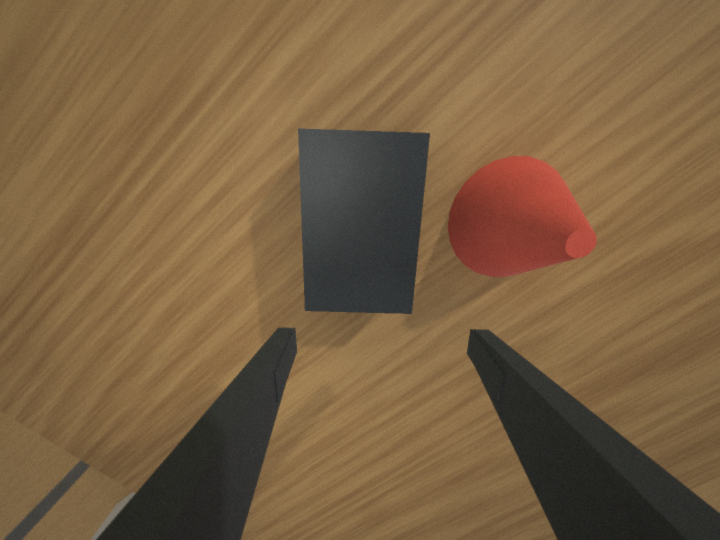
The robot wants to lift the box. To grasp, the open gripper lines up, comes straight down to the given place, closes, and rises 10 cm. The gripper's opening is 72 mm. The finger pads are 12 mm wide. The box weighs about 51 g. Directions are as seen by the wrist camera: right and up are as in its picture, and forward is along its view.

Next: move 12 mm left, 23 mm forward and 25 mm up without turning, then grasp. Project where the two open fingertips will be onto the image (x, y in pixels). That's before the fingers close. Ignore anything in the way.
(283, 278) and (426, 279)

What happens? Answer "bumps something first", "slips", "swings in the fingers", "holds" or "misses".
misses
